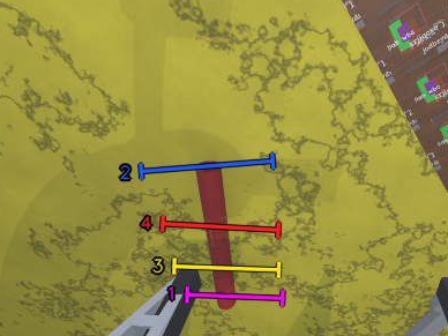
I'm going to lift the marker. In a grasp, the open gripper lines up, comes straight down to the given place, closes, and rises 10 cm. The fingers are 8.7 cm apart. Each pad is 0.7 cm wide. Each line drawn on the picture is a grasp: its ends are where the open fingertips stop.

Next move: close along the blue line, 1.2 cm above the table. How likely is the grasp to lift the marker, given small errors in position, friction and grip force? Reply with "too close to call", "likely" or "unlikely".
unlikely
